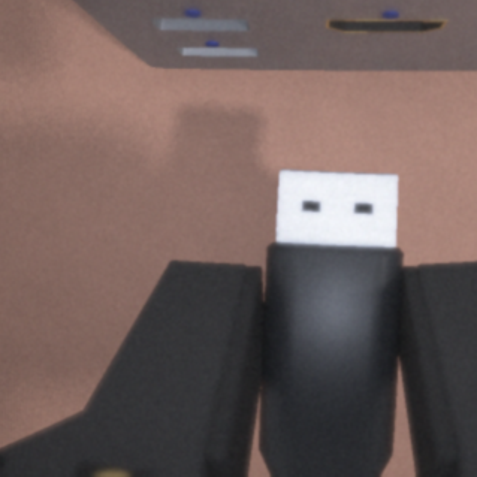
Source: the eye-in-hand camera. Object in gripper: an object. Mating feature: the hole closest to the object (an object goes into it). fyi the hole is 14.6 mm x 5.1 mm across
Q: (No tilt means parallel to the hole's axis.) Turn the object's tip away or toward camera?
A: toward
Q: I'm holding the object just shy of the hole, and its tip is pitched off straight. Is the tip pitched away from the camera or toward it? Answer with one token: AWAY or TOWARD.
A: AWAY
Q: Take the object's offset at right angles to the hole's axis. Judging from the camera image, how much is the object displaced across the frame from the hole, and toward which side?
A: 6.1 mm toward the left
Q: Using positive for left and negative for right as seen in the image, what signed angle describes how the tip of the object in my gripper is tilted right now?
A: -2°
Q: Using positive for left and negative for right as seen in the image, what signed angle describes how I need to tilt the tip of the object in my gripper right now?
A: 2°
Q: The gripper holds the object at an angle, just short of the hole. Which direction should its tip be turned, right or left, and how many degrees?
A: Left, 2 degrees
